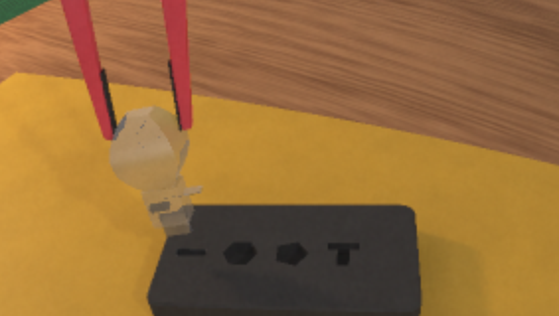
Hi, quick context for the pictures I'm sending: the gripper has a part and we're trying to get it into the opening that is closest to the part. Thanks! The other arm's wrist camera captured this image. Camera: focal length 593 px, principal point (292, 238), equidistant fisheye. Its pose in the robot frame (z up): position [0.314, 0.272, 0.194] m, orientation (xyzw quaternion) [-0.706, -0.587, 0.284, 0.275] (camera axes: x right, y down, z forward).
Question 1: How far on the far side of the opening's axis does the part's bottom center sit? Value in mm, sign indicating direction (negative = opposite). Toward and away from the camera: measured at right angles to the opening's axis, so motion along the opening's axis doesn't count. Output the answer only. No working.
1.1
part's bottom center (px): (179, 233)
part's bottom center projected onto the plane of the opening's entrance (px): (184, 252)
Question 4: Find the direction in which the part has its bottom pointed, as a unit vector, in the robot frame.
[0.19, 0.09, -0.98]
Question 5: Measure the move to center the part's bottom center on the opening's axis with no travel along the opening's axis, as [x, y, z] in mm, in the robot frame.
[0.6, 3.0, 0.0]
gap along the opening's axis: 11.5 mm
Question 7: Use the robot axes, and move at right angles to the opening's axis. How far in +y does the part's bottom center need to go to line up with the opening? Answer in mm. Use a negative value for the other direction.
3.0
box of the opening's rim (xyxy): [176, 248, 206, 255]
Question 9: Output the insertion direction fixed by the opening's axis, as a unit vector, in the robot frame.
[0.00, 0.00, -1.00]
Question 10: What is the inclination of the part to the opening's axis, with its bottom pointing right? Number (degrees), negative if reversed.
3.4
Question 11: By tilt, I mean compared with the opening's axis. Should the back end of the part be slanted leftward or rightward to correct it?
It should be slanted rightward.
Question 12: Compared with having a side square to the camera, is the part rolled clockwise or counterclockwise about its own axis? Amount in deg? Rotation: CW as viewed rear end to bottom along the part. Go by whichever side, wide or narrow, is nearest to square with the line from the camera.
clockwise, 23.8 degrees
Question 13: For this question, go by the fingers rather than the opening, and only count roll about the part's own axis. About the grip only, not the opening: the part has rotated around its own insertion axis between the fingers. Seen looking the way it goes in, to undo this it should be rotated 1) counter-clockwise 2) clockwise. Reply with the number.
1
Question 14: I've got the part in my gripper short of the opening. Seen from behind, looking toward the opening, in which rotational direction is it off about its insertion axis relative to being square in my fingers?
Clockwise
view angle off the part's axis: 61.0 degrees
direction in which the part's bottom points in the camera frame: [0.20, 0.82, 0.54]
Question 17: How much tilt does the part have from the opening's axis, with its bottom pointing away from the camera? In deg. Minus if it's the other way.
-11.7
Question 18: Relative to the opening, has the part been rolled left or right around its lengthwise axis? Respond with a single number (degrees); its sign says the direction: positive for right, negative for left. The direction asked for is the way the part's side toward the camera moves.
2.6
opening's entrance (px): (191, 252)
